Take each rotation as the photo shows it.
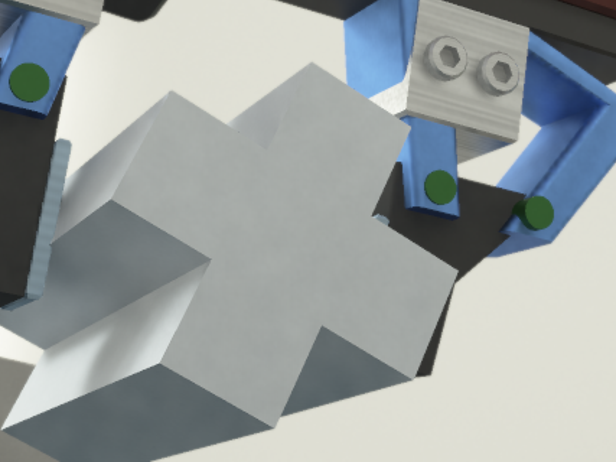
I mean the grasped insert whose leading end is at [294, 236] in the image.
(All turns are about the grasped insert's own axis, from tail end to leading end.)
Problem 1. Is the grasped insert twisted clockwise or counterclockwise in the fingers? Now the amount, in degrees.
Clockwise, 19 degrees
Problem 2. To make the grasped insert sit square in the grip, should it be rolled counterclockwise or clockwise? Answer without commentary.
Counterclockwise
